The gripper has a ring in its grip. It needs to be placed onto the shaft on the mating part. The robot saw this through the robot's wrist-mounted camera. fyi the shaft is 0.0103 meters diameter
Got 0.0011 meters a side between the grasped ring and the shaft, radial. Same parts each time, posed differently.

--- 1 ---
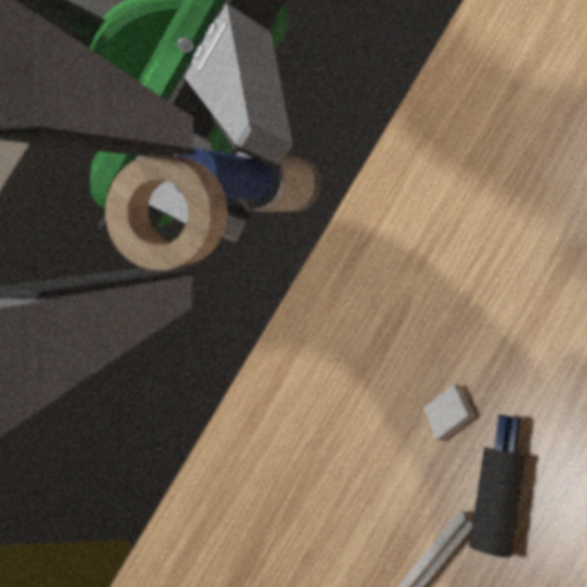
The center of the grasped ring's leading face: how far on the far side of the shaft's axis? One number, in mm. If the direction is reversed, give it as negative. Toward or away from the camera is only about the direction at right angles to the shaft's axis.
-1.4
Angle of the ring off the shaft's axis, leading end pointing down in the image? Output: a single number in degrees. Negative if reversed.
-3
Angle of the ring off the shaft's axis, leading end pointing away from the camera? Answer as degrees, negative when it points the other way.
-1
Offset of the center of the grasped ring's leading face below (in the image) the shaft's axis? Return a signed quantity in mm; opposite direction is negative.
8.1
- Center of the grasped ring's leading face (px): [177, 211]
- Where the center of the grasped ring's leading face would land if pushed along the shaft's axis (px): [196, 211]

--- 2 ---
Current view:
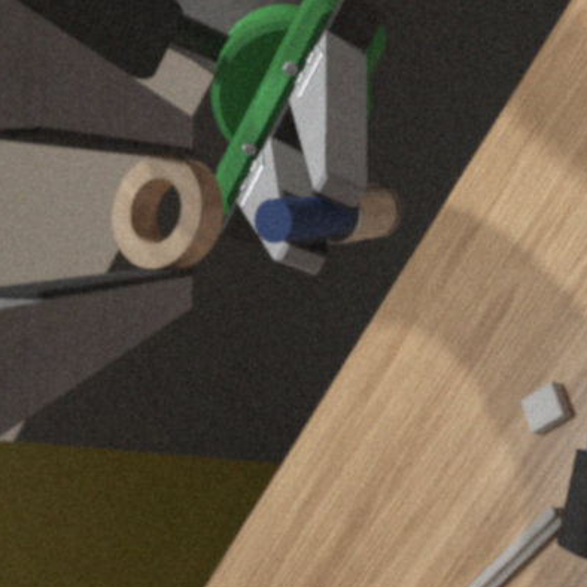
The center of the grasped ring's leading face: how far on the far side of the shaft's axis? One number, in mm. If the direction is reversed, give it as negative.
4.1
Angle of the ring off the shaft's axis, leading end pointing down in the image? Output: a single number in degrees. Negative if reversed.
9
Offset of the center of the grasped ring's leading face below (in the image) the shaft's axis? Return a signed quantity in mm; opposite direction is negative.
-3.2
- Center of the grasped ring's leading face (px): [180, 213]
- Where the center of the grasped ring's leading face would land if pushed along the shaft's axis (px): [256, 208]

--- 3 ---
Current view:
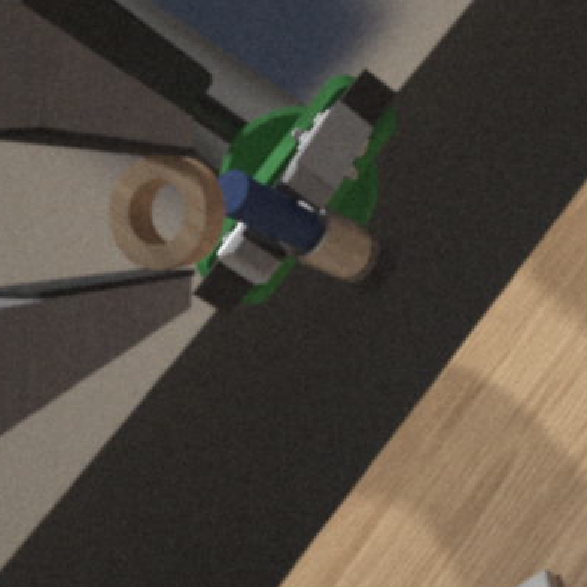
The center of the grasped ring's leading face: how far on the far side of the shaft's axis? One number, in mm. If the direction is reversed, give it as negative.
-2.6
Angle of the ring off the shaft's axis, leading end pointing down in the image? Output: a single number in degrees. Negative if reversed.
-14
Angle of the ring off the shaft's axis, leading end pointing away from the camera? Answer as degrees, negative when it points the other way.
15
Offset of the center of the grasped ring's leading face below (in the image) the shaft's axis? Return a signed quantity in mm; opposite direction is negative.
7.9
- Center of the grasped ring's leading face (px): [178, 212]
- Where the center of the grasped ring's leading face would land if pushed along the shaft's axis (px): [219, 228]

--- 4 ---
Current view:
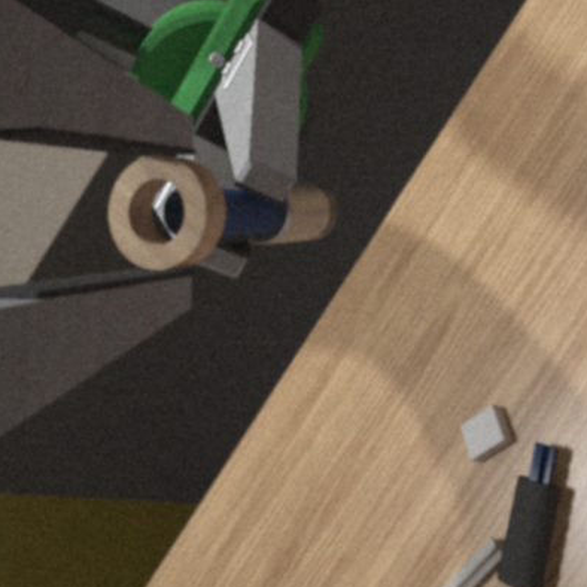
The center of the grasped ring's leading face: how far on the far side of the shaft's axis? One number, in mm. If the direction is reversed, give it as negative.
0.0
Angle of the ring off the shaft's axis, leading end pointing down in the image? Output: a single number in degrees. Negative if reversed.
0
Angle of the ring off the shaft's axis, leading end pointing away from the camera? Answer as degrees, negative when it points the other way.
0
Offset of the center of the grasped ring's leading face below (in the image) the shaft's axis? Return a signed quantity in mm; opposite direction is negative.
0.0
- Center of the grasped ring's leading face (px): [178, 212]
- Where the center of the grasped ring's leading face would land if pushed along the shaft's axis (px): [184, 212]

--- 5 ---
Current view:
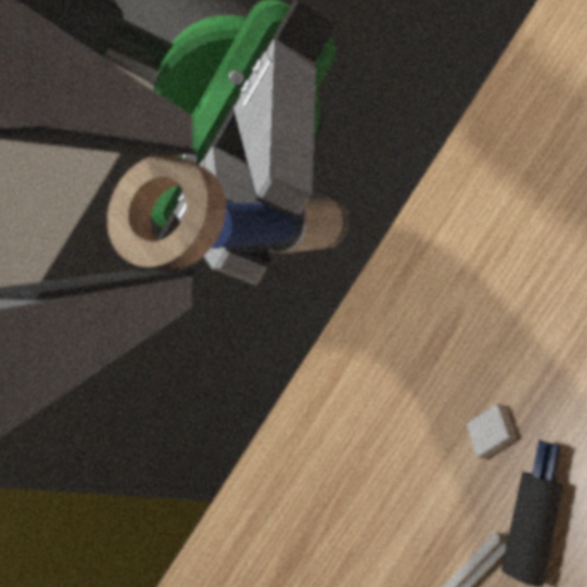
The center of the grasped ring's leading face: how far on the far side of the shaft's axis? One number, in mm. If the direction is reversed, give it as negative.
-2.9
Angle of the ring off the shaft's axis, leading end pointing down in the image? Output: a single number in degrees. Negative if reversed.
12
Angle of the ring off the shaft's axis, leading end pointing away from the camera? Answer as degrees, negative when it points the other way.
2
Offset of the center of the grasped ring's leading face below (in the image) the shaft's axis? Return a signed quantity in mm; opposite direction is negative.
-2.3
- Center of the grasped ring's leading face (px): [178, 215]
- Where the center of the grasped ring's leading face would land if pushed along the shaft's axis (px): [223, 214]

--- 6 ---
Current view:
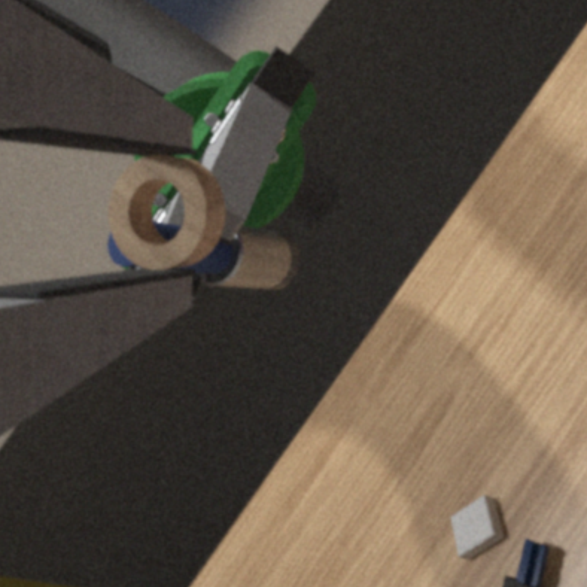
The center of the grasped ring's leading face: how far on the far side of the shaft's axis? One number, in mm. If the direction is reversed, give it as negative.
-14.5
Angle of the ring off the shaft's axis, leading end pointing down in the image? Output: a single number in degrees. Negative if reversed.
-8
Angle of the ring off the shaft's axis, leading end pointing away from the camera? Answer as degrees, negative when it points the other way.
5
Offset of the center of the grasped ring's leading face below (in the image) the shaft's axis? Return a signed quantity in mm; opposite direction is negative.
-7.5
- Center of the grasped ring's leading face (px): [178, 212]
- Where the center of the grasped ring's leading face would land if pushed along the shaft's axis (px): [190, 214]
